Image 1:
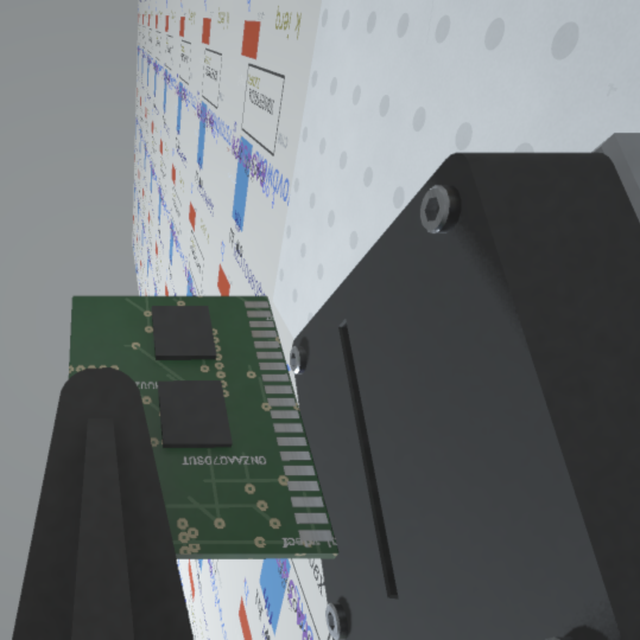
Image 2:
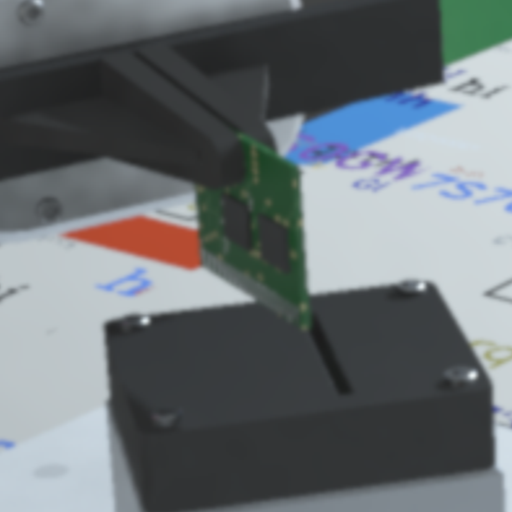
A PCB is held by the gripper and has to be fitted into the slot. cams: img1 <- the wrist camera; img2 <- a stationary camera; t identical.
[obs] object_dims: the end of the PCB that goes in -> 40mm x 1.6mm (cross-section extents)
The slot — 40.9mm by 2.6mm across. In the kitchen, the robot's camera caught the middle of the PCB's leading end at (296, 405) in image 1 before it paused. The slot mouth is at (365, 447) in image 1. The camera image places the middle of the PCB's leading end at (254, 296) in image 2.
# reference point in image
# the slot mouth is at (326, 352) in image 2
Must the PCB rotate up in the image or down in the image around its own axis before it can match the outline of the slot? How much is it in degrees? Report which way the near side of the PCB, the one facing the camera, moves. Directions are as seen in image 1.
19° down

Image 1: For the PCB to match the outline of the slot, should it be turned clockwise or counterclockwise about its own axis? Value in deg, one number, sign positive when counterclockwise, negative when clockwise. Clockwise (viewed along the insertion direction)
-19

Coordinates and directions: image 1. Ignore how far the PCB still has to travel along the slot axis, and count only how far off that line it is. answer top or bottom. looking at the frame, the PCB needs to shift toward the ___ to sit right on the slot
bottom

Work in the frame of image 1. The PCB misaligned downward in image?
No

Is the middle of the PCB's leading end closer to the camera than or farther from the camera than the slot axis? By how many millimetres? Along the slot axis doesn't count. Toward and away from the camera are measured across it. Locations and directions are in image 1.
11.7 mm closer

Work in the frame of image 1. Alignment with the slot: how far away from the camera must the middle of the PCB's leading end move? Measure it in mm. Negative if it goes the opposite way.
11.7
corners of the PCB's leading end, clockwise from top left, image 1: (268, 296), (339, 552), (335, 557), (266, 303)
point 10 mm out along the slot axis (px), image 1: (299, 447)
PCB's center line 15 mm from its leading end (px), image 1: (185, 405)
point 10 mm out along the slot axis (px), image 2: (322, 302)
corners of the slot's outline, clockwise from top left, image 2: (300, 314), (314, 313), (352, 393), (338, 394)
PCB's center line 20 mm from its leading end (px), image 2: (246, 193)
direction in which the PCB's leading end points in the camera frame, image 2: [0.01, 0.94, 0.33]
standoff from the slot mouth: 14.0 mm
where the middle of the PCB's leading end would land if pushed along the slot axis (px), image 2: (259, 368)
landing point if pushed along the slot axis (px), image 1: (400, 404)
